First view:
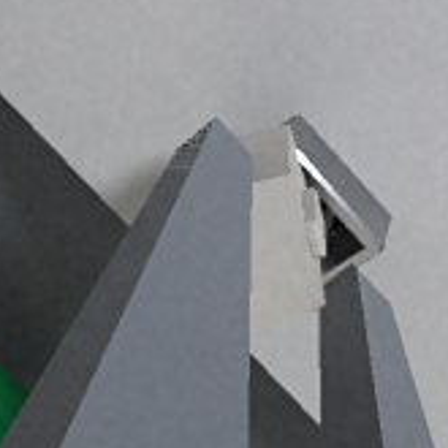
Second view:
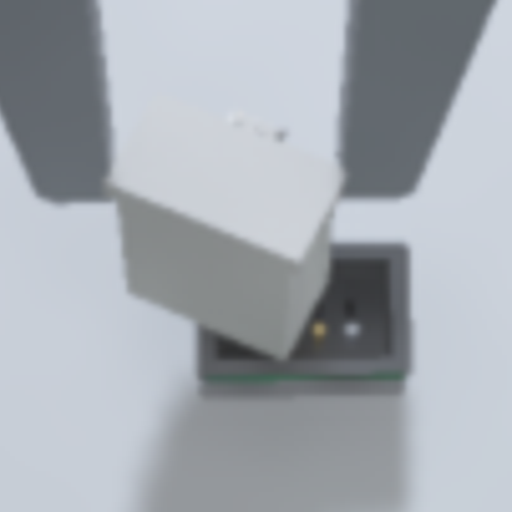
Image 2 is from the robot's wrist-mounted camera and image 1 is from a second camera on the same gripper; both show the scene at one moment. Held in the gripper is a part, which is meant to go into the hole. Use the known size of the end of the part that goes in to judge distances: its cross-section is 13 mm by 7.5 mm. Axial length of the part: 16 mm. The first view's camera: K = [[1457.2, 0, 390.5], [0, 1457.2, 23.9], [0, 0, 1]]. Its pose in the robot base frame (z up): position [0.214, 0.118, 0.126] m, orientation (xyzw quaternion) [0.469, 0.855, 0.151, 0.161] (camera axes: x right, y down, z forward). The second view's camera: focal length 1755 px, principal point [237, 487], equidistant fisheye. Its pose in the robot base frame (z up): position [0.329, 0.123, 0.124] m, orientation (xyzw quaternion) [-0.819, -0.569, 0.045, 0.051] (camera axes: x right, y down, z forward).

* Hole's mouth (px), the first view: [299, 222]
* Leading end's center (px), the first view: [269, 187]
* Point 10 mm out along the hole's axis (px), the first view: [280, 274]
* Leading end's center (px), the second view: [227, 288]
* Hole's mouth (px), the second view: [303, 309]
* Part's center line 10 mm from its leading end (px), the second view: [226, 220]
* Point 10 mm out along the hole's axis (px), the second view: [306, 275]
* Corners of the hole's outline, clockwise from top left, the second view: [214, 260], [389, 258], [393, 358], [216, 361]
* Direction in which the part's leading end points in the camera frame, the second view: [0.00, 0.37, 0.93]
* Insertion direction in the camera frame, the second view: [0.02, 0.14, 0.99]
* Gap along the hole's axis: 2 mm
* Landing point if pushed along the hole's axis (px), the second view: [227, 294]
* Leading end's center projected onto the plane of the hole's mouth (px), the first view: [273, 178]

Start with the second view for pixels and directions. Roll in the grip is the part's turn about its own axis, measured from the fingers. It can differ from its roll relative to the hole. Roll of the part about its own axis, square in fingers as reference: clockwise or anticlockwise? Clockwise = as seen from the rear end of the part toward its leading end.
Clockwise

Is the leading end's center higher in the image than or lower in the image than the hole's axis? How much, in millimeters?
Higher, 1 mm

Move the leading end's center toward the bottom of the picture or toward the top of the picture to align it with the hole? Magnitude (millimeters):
Down, 1 mm

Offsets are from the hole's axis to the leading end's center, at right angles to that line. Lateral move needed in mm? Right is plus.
6 mm

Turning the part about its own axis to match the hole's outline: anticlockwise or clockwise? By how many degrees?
Anticlockwise, 26°

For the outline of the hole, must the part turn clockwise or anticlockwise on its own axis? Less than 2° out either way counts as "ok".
Anticlockwise

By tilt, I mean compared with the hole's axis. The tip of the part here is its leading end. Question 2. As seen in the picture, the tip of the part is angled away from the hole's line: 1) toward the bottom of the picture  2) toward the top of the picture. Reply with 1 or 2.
1

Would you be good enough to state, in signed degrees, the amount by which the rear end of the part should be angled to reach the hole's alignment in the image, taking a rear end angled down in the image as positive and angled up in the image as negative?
+14°

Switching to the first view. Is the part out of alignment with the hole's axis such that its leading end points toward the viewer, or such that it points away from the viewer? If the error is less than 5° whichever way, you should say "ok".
Away

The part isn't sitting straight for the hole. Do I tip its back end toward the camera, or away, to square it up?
Away
